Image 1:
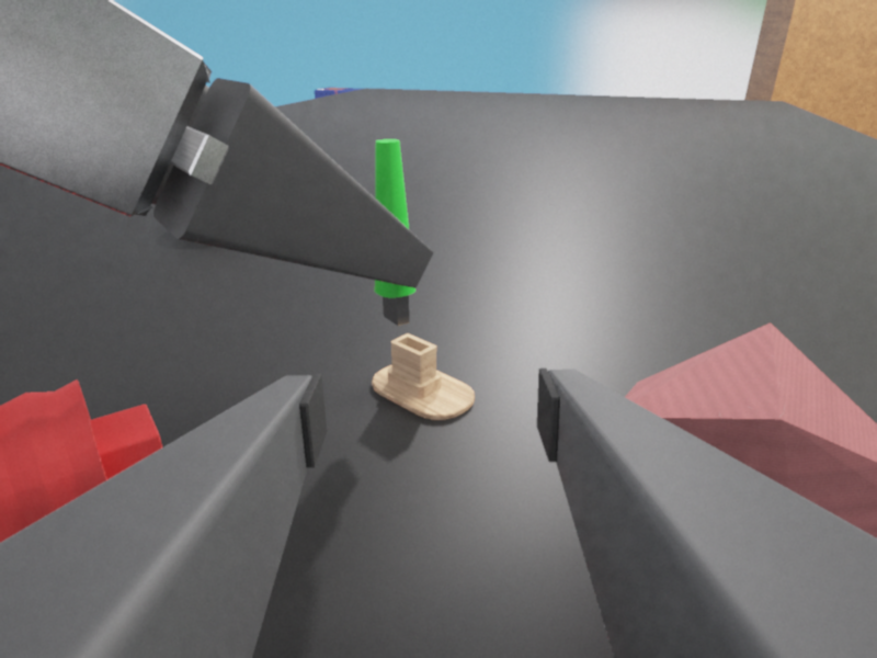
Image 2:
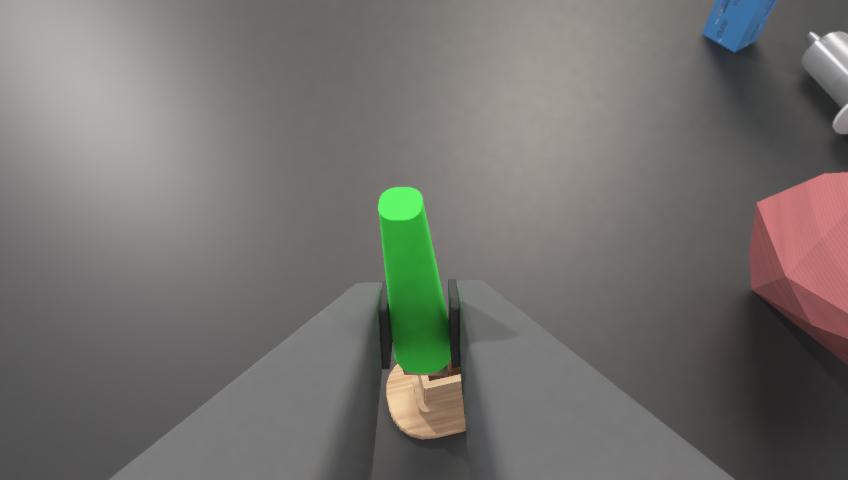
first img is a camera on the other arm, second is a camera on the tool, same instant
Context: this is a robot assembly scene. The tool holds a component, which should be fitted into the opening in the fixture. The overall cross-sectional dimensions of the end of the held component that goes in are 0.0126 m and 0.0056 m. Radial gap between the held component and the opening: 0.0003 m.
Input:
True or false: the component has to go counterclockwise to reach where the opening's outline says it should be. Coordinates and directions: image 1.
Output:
True.
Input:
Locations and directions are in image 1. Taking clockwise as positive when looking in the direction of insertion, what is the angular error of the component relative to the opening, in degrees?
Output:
15.8°
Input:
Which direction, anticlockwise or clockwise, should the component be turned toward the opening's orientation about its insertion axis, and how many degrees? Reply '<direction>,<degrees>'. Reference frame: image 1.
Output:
anticlockwise,15.8
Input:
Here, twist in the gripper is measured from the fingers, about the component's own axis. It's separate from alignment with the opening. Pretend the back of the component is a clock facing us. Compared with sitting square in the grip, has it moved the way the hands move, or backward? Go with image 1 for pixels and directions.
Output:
It has moved the way the hands move, 3.8°.
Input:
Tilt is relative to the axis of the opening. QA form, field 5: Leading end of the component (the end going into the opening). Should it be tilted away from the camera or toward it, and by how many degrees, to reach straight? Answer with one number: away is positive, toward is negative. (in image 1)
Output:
3.0°
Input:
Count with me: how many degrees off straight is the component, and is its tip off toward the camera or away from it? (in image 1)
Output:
3.0 degrees, toward the camera.
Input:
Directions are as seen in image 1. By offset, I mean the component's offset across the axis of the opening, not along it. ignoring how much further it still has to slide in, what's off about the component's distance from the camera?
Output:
it's too far
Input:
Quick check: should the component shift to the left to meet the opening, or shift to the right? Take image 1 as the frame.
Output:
It should shift to the right.
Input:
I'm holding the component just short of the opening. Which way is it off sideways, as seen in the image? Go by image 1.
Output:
Left.
